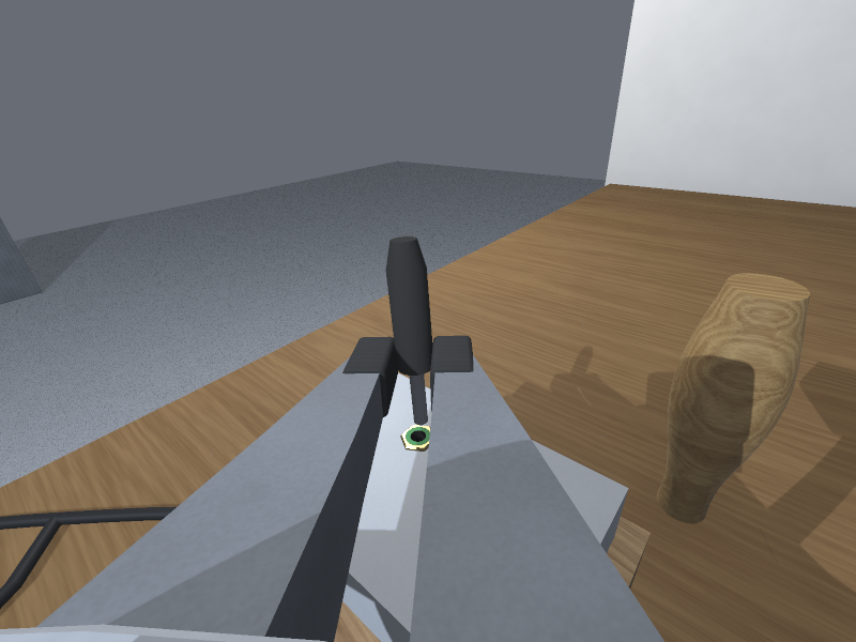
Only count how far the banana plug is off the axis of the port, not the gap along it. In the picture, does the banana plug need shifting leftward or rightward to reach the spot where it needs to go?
It needs shifting leftward.
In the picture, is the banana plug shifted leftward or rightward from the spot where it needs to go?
It's shifted rightward.
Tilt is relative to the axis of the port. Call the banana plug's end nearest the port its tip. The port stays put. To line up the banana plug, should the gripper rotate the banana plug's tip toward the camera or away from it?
Rotate the tip 7° away from the camera.
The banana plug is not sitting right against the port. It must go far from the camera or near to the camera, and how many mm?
Far from the camera, by 3 mm.
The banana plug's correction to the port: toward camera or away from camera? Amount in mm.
Away from camera, 3 mm.
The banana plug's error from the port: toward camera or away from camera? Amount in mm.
Toward camera, 3 mm.
